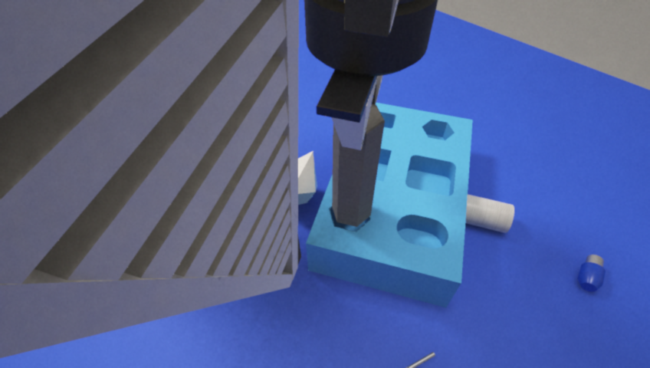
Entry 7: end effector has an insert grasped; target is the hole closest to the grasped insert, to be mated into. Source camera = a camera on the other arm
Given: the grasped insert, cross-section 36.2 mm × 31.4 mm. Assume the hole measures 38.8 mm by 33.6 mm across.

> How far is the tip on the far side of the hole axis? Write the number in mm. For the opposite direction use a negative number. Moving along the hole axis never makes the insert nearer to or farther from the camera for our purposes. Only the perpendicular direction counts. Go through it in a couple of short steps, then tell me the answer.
Tip at (351, 211), hole at (349, 213)
Gap along the axis ≈ 4.4 mm
Pushed straight in, it lands at (351, 214)
Its miss has a component of 0.3 px to the near side
Scale that way ≈ 0.89 px/mm
Offset = 0.3 / 0.89 = 0.3 mm
Final answer: -0.3
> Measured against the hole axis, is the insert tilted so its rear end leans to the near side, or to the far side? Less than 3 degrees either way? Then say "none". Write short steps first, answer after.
Tip at (351, 211)
50 mm back along its center line: (354, 174)
If it were straight, that would be at (354, 174)
The difference has a component of 0.1 px to the far side
At about 0.93 px/mm, that's 0.1 / 0.93 = 0.1 mm
Its rear end leans asin(0.1 / 50) = 0° that way
Final answer: none
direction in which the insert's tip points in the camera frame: [0.00, 0.65, 0.76]
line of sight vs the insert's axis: 36 degrees
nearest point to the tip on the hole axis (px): (350, 210)
